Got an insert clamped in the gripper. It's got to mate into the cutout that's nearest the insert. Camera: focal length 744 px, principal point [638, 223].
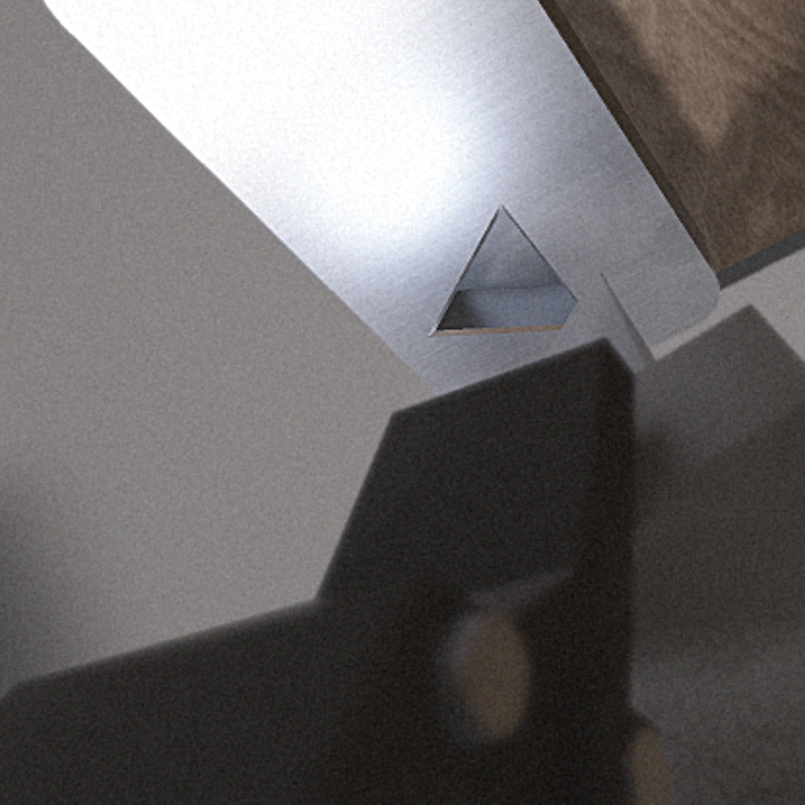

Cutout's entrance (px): [510, 292]
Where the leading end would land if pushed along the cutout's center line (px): [590, 243]
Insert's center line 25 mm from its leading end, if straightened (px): [604, 502]
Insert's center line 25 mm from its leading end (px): [628, 469]
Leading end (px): [597, 378]
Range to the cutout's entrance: 16.8 cm
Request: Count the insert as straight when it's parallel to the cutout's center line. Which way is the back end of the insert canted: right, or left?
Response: It's canted right.
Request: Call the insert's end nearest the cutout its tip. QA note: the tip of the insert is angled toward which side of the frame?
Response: Left
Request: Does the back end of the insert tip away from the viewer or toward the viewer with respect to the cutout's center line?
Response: Toward
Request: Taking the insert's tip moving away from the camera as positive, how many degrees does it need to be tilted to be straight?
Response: -13°
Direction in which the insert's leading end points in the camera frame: [-0.22, -0.29, 0.93]
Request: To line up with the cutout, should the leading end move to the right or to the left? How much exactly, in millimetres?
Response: 17 mm left
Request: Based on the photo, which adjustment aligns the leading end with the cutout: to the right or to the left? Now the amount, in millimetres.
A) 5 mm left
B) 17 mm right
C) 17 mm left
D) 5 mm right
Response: C
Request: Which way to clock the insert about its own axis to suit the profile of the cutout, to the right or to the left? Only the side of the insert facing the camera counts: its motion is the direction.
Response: Left
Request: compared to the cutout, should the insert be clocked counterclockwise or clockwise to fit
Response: counterclockwise
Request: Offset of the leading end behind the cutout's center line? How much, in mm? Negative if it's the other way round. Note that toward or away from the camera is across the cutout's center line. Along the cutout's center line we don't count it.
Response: -13
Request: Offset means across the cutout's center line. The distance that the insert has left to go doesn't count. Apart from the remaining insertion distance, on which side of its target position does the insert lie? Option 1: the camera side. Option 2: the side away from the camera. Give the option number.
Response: 1
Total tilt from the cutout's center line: 15 degrees
